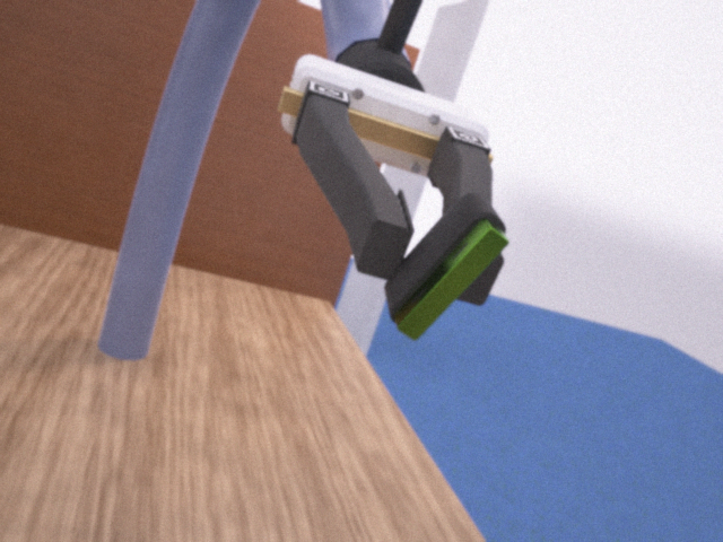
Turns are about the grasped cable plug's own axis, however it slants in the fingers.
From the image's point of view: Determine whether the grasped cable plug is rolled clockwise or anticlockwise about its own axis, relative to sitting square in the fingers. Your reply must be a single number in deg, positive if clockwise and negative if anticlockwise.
20

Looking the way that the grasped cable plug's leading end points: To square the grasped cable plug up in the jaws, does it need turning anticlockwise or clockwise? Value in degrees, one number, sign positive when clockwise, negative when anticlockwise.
20

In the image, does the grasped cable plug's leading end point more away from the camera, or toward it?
toward
